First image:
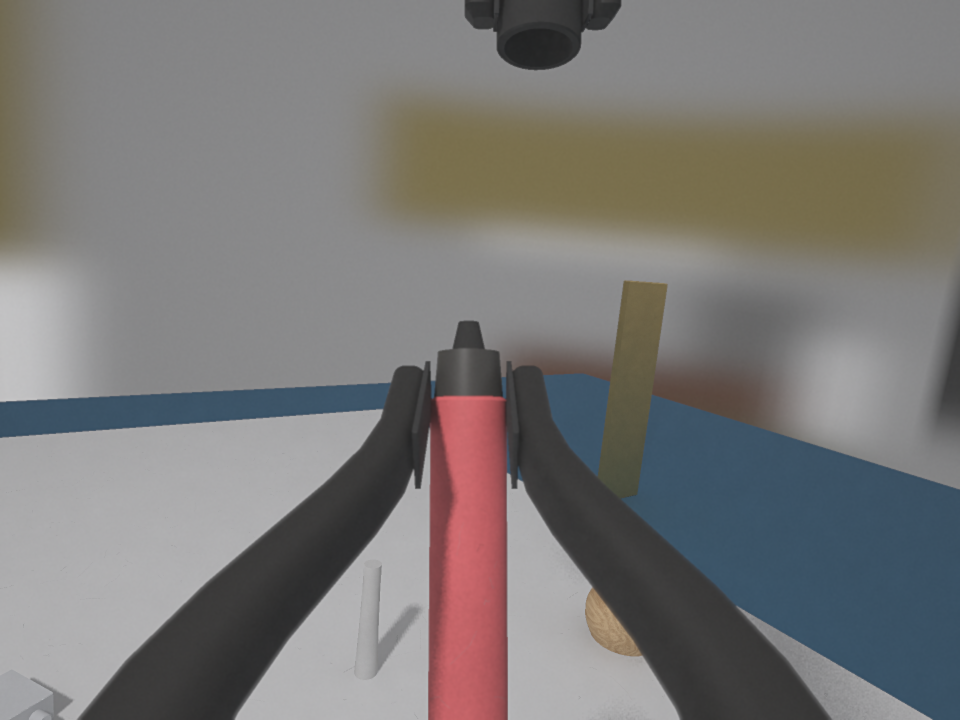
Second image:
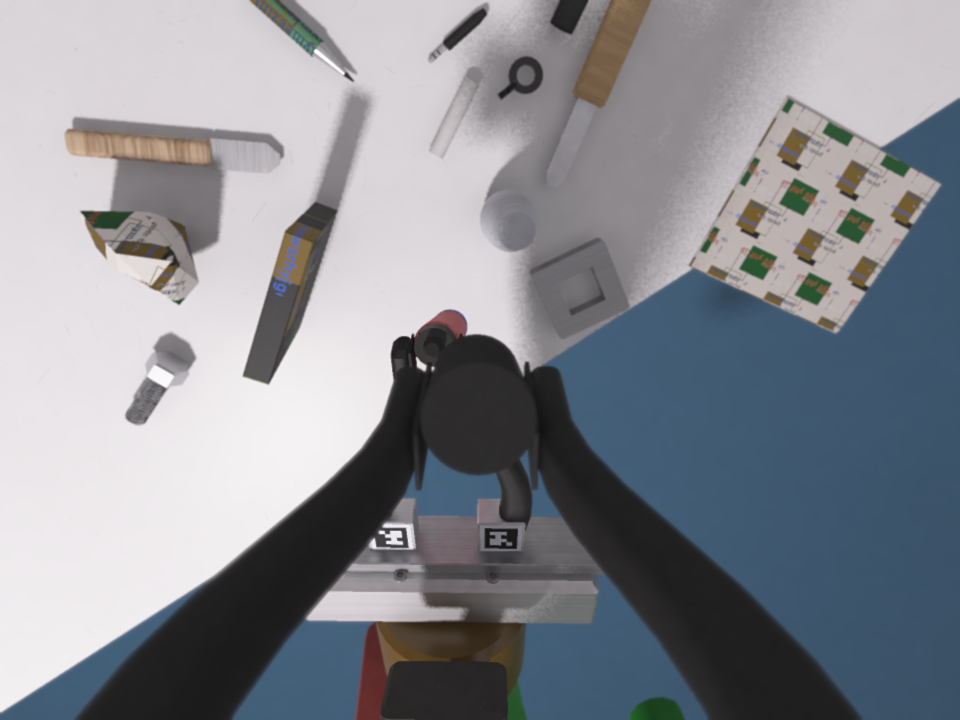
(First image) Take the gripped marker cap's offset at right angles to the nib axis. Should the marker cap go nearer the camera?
Yes
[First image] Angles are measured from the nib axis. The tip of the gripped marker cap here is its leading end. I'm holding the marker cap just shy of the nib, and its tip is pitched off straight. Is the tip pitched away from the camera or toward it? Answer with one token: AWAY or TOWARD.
AWAY
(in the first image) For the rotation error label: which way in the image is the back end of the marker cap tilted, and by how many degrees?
Right, 2°
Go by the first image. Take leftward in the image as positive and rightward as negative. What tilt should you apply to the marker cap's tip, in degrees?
-2°
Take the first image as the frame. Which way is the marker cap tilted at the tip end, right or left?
Left
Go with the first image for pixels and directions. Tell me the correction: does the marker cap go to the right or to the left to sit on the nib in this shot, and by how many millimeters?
To the left, 13 millimeters
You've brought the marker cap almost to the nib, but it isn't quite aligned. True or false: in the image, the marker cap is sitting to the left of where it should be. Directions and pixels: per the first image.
False
